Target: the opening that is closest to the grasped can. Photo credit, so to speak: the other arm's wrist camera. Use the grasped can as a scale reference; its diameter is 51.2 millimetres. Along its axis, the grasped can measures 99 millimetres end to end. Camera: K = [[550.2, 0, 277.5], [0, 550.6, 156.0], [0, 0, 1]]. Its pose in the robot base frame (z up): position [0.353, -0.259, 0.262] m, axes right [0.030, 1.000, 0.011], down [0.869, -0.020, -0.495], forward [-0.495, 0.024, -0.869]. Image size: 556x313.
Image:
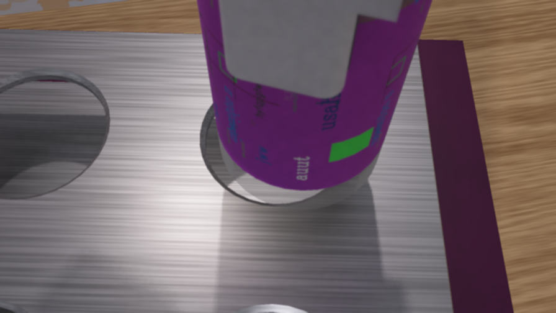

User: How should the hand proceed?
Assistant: Move the grasped can 8 mm left and 13 mm away from the camera. Then guide it straight in.

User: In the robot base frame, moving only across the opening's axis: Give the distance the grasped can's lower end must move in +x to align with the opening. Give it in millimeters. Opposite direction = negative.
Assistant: -13

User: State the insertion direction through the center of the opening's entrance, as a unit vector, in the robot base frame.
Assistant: [0.00, 0.00, -1.00]

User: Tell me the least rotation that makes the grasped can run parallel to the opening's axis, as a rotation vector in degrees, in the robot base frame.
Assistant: [0, 0, 0]
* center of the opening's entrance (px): (277, 135)
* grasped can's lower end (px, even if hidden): (299, 139)
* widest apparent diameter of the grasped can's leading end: 146 px
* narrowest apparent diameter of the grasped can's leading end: 124 px
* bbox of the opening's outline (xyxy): [204, 78, 349, 200]
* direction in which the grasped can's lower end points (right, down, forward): [-0.01, 0.50, 0.87]
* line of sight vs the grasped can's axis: 31.6 degrees
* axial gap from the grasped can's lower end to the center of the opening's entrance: 19 mm
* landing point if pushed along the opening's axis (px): (297, 167)
